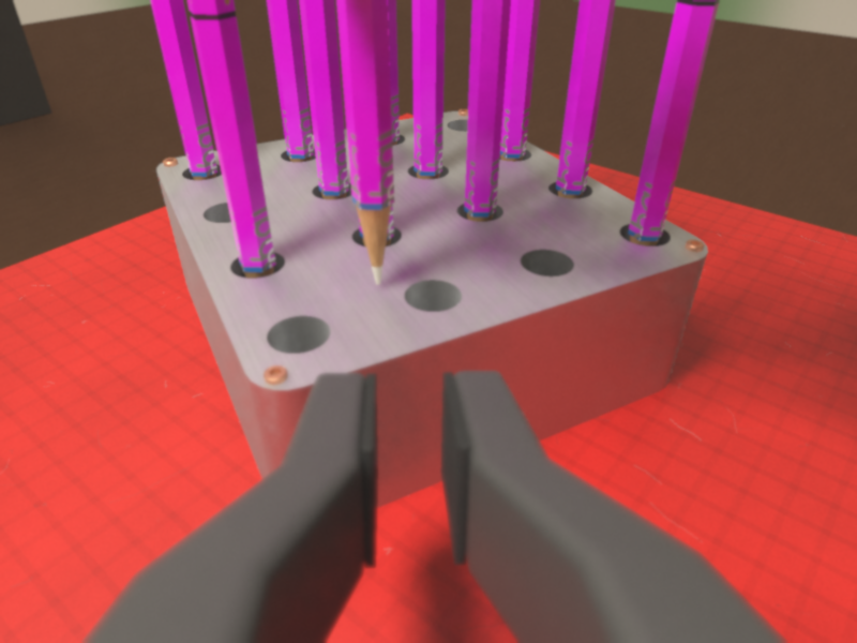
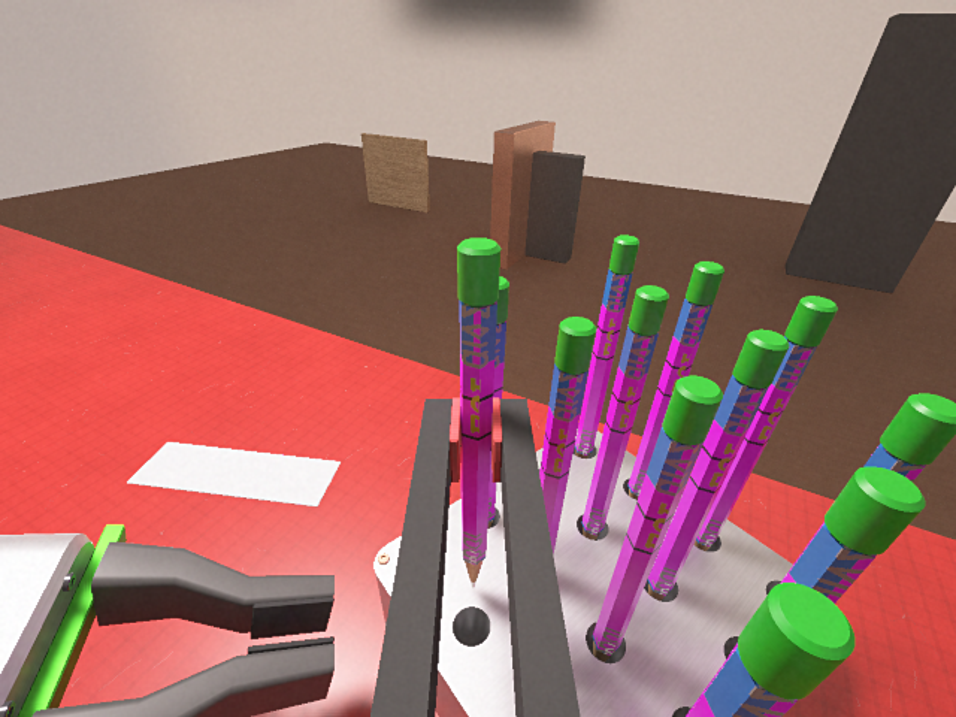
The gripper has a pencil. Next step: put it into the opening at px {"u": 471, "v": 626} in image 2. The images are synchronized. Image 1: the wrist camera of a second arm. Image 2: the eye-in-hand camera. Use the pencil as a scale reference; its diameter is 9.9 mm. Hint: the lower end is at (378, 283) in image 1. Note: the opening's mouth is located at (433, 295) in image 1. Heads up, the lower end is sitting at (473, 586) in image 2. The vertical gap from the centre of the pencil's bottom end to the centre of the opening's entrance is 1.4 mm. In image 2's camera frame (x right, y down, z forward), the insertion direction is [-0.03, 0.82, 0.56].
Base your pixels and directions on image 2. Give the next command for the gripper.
Move the pencil 14.4 mm nearer to the camera. Then push it straight in.
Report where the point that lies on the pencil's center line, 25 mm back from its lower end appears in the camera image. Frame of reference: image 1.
(373, 192)
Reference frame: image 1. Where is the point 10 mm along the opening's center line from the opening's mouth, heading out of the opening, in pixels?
(433, 261)
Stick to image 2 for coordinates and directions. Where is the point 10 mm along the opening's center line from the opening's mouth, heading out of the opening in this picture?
(471, 612)
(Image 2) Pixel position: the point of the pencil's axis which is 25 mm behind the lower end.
(473, 549)
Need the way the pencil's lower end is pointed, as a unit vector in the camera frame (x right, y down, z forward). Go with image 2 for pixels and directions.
[-0.02, 0.83, 0.56]
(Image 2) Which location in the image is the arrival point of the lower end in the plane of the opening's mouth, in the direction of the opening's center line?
(473, 588)
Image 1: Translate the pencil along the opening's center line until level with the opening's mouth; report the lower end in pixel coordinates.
(378, 288)
